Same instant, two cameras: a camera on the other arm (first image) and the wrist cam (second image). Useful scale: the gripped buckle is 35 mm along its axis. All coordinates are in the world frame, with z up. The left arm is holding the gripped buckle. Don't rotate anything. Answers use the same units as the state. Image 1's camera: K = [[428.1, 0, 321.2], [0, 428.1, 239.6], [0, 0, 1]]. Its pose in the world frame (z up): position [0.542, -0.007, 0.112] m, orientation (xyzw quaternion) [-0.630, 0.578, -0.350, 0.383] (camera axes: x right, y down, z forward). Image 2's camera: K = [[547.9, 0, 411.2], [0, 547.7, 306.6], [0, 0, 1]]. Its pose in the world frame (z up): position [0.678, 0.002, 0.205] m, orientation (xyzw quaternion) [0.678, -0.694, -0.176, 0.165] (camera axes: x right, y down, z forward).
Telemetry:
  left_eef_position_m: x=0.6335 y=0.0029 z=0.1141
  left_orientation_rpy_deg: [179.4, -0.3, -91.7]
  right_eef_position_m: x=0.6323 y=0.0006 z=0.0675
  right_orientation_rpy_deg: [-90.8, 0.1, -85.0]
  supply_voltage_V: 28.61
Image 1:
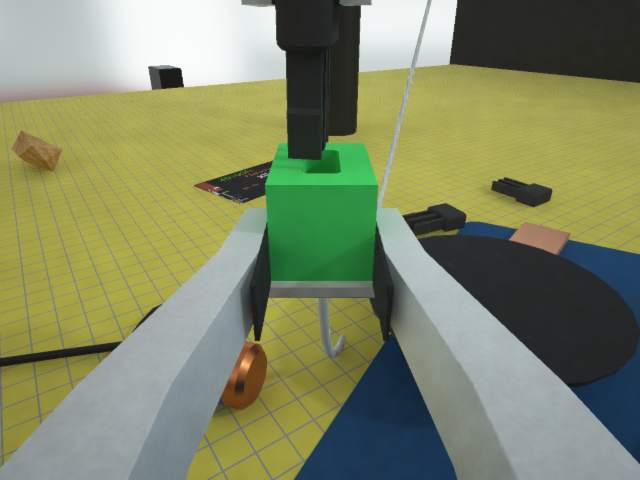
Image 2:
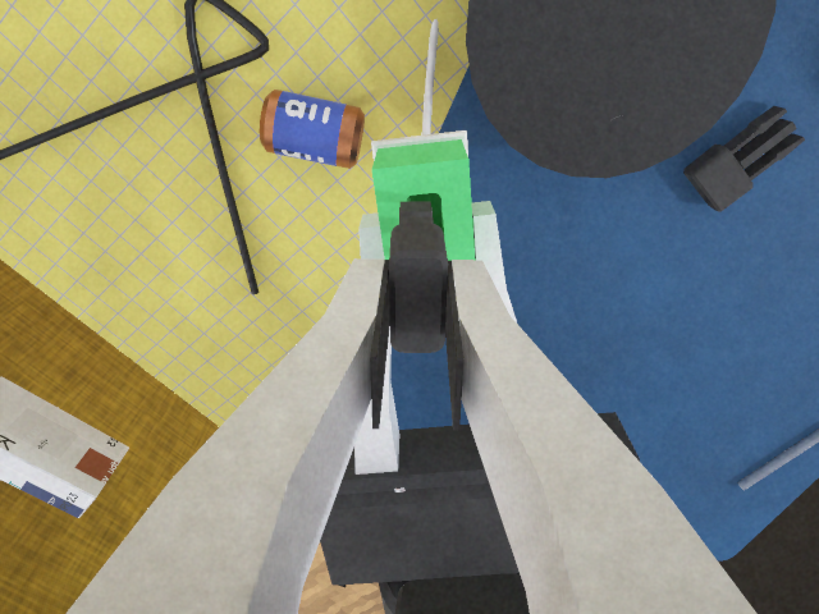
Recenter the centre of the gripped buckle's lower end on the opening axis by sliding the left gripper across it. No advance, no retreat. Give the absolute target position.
x=0.6330 y=0.0002 z=0.1141
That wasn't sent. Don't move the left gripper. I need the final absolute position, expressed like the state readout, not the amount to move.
x=0.6335 y=0.0029 z=0.1141
